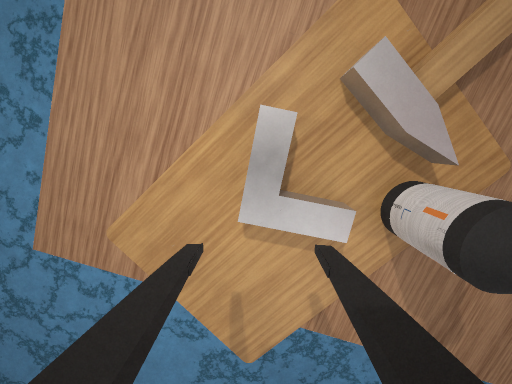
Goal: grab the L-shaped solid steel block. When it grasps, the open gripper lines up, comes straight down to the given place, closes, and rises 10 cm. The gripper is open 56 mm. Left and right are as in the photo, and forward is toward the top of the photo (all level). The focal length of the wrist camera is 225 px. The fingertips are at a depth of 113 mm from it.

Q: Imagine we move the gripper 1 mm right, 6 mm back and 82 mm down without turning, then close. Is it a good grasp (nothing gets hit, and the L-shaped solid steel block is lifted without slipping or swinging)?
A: No
